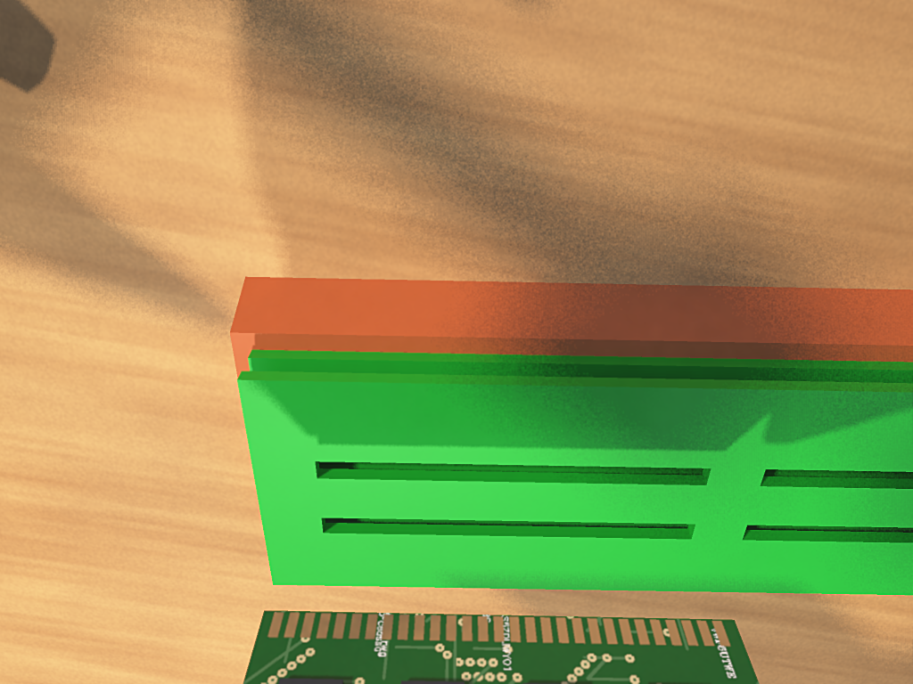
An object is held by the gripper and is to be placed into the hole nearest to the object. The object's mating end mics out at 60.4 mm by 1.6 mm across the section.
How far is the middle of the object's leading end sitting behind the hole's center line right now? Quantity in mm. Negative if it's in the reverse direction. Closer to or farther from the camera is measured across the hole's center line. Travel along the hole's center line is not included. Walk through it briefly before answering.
Leading end at [499, 617], hole at [512, 473]
Gap along the axis ≈ 25.0 mm
Pushed straight in, it lands at [491, 483]
Its miss has a component of 8.5 px away from the viewer
Scale that way ≈ 4.72 px/mm
Offset = 8.5 / 4.72 = 1.8 mm
=> +1.8
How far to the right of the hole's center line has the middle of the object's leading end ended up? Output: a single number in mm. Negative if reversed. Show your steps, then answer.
Leading end at [499, 617], hole at [512, 473]
Gap along the axis ≈ 25.0 mm
Pushed straight in, it lands at [491, 483]
Its miss has a component of 22.1 px to the left
Scale that way ≈ 6.28 px/mm
Offset = 22.1 / 6.28 = 3.5 mm
=> -3.5
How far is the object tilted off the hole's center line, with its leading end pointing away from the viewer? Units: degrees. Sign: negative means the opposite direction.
0
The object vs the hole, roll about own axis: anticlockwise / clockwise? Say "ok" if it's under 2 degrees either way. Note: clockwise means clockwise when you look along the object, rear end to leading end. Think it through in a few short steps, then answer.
Across its leading end, its midline runs from [272, 613] to [724, 622]
Matched to the hole, that would run from [272, 613] to [724, 622]
So it's rolled about 0°
=> ok
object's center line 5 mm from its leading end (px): [500, 653]
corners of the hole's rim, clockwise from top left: [314, 461], [711, 468], [706, 485], [316, 478]
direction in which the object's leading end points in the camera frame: [0.01, -0.52, 0.85]
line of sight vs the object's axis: 53 degrees
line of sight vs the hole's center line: 42 degrees
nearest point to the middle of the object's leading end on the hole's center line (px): [525, 607]
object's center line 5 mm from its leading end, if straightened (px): [501, 652]
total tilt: 0 degrees
